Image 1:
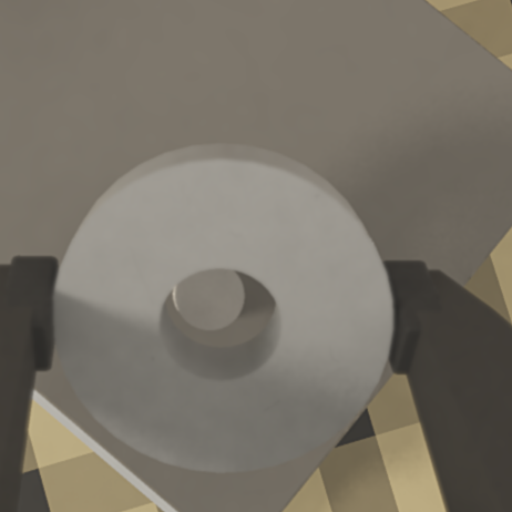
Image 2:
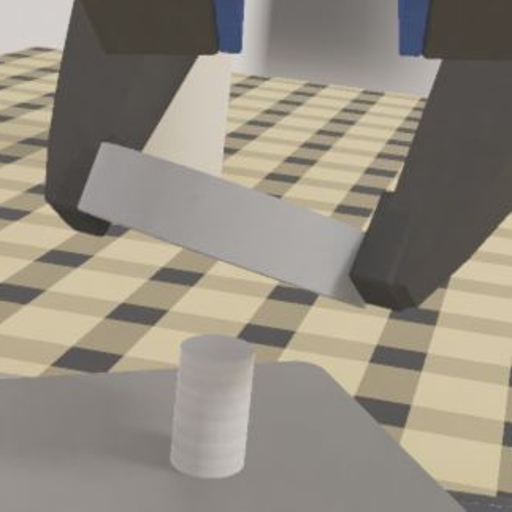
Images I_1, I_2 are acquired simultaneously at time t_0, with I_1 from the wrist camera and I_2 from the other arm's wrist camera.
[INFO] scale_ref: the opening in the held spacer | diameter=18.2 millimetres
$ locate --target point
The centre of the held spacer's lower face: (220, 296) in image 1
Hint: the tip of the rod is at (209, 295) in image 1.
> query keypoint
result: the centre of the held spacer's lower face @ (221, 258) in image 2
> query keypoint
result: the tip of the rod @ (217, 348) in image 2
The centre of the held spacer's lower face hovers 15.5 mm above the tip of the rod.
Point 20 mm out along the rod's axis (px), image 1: (217, 297)
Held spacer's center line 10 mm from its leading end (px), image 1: (220, 321)
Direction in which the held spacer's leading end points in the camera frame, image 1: [0.07, -0.29, 0.95]
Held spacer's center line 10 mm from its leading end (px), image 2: (241, 201)
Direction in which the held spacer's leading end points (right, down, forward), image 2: [-0.33, 0.93, -0.14]
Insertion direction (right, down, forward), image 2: [-0.10, 0.98, 0.16]
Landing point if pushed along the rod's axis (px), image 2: (213, 347)
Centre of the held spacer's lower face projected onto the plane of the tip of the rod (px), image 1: (213, 294)
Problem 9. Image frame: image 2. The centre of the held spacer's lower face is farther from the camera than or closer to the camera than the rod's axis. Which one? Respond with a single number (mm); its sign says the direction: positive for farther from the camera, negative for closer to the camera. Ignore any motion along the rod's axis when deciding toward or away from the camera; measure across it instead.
0.2
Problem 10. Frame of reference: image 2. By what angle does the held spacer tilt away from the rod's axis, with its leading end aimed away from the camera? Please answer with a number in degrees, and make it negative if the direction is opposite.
-16
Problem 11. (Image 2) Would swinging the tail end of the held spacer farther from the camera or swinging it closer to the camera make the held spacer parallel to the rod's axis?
Closer
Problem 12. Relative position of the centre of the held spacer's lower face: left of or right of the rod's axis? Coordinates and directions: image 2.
Left
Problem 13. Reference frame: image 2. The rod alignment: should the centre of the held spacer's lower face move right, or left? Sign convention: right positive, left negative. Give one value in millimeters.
0.7
